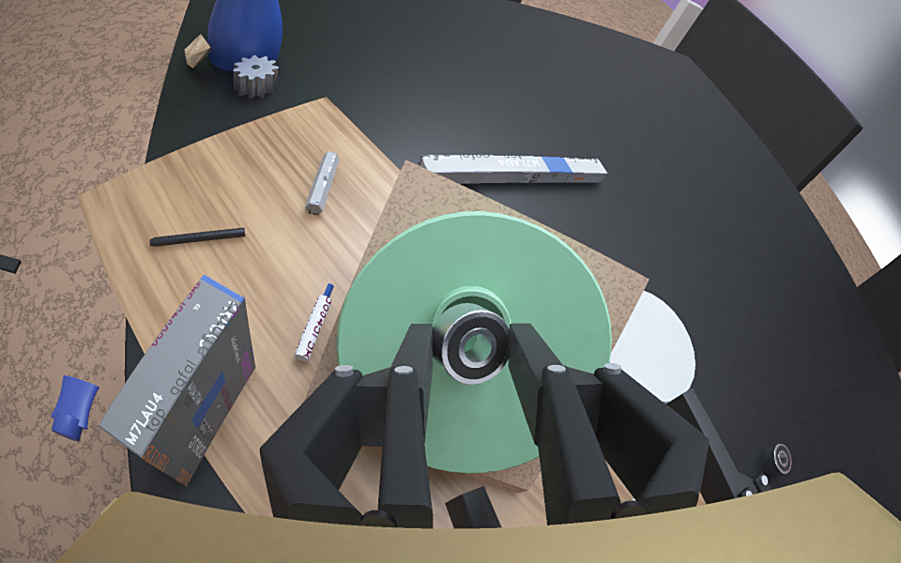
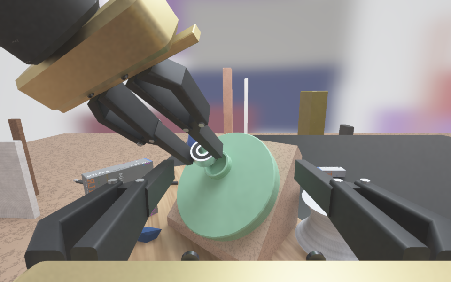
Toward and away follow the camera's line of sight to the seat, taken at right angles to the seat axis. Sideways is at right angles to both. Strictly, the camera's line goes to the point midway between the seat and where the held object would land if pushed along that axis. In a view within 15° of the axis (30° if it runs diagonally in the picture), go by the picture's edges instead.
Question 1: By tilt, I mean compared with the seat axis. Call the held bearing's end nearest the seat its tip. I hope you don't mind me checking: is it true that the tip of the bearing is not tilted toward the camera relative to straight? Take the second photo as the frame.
Yes
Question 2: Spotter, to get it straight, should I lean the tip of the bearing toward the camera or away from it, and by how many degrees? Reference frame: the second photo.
Toward the camera, 15°
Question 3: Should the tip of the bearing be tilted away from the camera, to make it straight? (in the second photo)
No
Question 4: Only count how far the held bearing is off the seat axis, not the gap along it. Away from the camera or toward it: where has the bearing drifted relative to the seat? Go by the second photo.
Away from it
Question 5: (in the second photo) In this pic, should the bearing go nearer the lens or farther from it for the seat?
Nearer
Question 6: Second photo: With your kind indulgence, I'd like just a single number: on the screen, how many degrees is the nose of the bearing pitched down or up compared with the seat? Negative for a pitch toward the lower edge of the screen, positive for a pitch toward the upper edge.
-15°
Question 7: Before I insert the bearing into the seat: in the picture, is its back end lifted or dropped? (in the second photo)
Lifted
